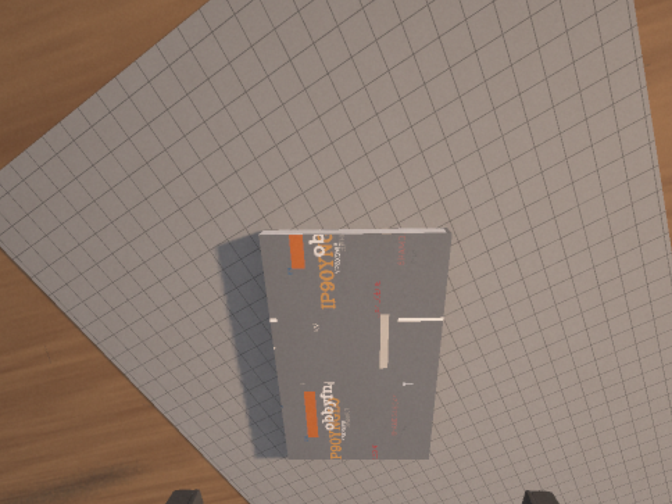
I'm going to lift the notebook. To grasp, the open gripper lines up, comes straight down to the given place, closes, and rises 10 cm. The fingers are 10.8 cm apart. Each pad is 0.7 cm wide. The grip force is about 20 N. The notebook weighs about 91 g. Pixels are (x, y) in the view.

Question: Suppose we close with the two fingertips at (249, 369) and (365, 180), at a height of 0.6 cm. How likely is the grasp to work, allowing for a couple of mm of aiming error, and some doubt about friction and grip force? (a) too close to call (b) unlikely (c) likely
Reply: b
